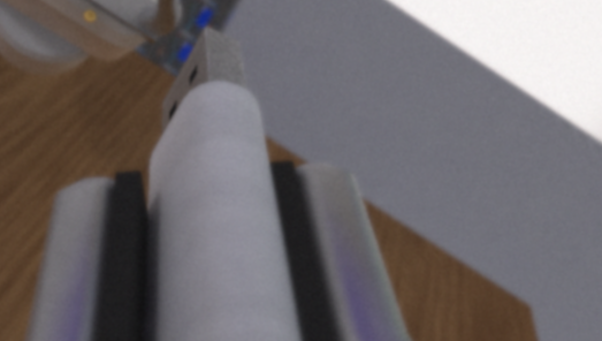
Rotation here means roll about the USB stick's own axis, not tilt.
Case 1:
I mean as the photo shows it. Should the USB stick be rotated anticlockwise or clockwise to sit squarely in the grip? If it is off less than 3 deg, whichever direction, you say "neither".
anticlockwise

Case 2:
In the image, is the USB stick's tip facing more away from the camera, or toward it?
away

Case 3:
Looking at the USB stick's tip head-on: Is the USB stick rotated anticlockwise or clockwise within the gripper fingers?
anticlockwise

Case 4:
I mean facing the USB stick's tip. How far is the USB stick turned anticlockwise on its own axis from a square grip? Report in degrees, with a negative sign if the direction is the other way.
+29
